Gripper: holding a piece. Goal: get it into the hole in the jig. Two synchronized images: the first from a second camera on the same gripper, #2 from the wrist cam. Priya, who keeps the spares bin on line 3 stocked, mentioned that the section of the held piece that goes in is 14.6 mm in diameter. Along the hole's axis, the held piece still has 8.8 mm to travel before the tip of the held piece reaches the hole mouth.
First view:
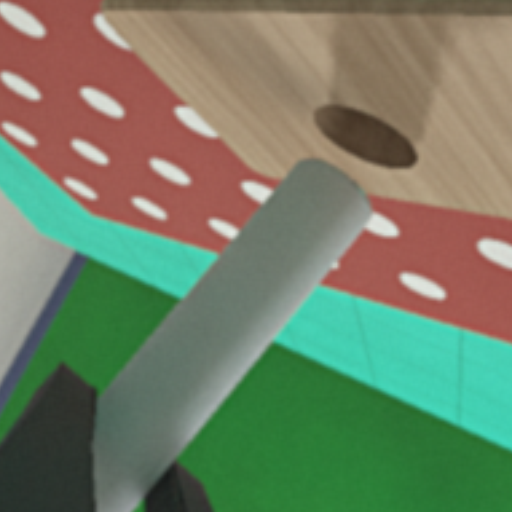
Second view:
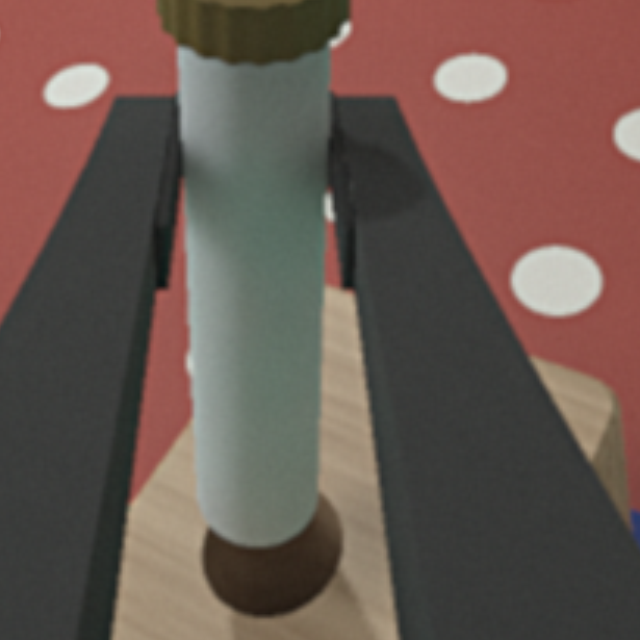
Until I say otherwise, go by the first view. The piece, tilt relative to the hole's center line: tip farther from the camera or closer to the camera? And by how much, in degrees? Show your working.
If it were straight, the piece would be seen about 70° from end-on
It's seen about 69° from end-on
Its tail end leans 70 - 69 = 1° closer to the camera, so its tip points farther from the camera
So: Farther, 1°
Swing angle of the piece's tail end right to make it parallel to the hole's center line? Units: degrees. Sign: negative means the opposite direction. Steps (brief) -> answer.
Tip at [337, 186]
50 mm back along its center line: [133, 432]
If it were straight, that would be at [185, 468]
The difference has a component of 62.5 px left
At about 6.66 px/mm, that's 62.5 / 6.66 = 9.4 mm
Its tail end leans asin(9.4 / 50) = 11° that way, so its tip points right
So: +11
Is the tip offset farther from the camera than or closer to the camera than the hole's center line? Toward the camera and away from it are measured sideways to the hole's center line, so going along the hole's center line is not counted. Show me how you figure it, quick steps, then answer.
The first view: tip at [337, 186], hole at [364, 137]
The second view: tip at [257, 494], hole at [272, 545]
Let g be the gap along the axis, d the offset away from the first view's camera, and s the offset to the right in the first view
s ≈ -0.2 mm
In the first view it looks 8.4 mm out along the axis: 0.92 g + 0.38 d = 8.4
In the second view it looks 5.6 mm out along the axis: 0.57 g + 0.82 d + 0.01 s = 5.6
Solving: g = 8.8 mm, d = 0.7 mm
So: Farther
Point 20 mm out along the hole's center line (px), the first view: [305, 247]
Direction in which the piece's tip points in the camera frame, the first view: [0.64, -0.76, 0.13]
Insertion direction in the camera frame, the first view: [0.48, -0.87, 0.12]
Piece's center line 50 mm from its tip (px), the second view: [255, 174]
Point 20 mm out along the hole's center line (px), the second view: [239, 440]
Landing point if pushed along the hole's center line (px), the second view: [271, 539]
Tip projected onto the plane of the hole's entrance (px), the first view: [362, 139]
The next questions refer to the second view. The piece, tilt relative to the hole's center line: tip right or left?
Left
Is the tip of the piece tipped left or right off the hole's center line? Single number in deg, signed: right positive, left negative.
-11
